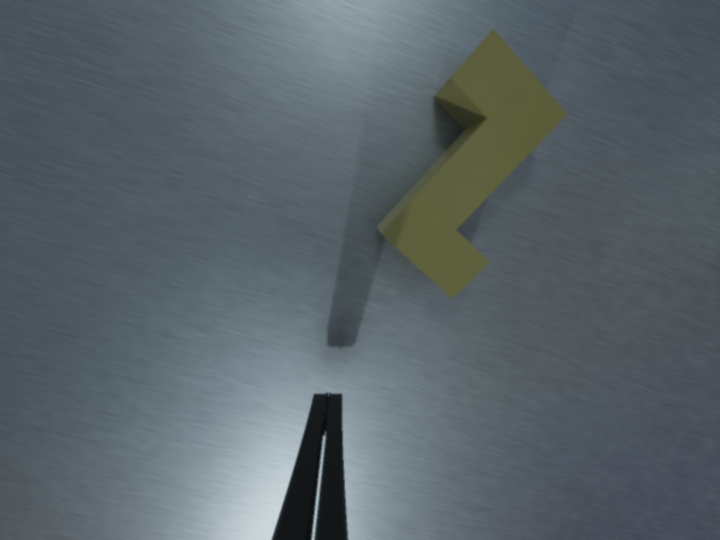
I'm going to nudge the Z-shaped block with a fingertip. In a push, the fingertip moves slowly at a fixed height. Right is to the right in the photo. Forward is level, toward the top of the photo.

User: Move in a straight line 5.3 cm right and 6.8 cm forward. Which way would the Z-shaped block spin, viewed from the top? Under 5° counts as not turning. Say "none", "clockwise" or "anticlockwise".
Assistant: anticlockwise
